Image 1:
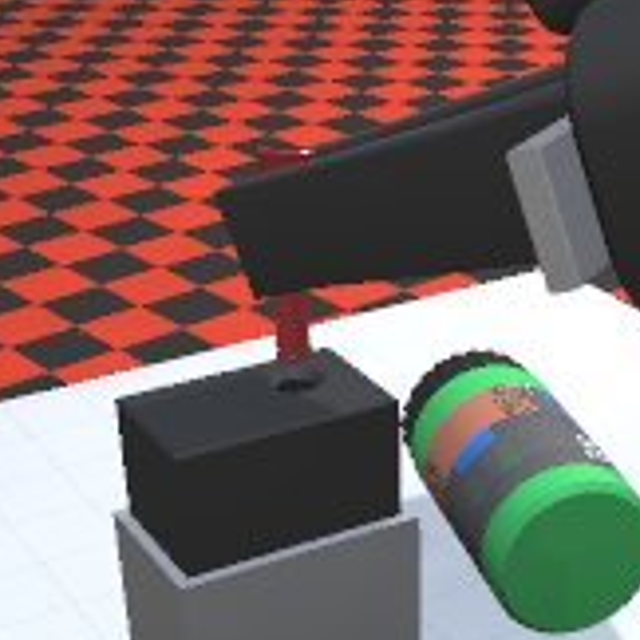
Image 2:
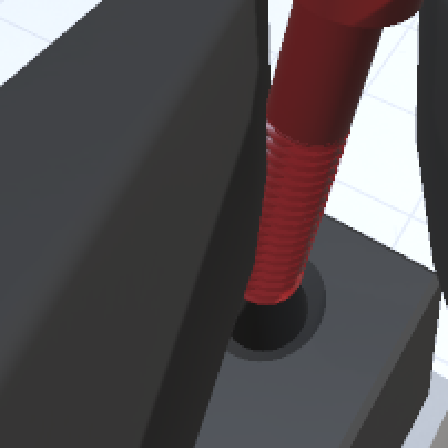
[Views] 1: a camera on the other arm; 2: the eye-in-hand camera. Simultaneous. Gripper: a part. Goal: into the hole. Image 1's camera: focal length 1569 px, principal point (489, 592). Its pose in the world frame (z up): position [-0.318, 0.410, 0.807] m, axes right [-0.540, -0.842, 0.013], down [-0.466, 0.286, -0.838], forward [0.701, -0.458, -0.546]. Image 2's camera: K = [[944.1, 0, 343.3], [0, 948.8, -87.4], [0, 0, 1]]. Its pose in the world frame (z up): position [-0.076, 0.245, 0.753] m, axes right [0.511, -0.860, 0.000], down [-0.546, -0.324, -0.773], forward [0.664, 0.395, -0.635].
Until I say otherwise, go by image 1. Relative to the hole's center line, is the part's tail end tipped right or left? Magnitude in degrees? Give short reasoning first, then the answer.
Leading end at (293, 358)
30 mm back along its center line: (288, 214)
If it were straight, that would be at (285, 222)
The difference has a component of 3.5 px right
At about 4.9 px/mm, that's 3.5 / 4.9 = 0.7 mm
Its tail end leans asin(0.7 / 30) = 1° that way, so its leading end points left
Answer: 1° right
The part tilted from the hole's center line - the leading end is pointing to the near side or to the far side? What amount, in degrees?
15° to the near side
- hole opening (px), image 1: (296, 379)
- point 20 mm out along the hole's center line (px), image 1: (290, 291)
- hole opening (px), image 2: (264, 299)
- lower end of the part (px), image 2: (262, 271)
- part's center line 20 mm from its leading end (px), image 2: (304, 129)
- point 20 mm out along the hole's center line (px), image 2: (252, 184)
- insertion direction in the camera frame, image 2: [0.00, 0.77, 0.63]
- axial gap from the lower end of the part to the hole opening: 4.9 mm
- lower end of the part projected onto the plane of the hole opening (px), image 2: (264, 297)
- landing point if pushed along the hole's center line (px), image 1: (295, 379)
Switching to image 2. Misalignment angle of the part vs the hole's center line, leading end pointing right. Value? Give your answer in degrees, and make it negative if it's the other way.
-14
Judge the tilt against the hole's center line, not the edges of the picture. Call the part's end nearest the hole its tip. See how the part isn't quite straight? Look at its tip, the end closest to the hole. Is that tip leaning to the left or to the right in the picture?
Left
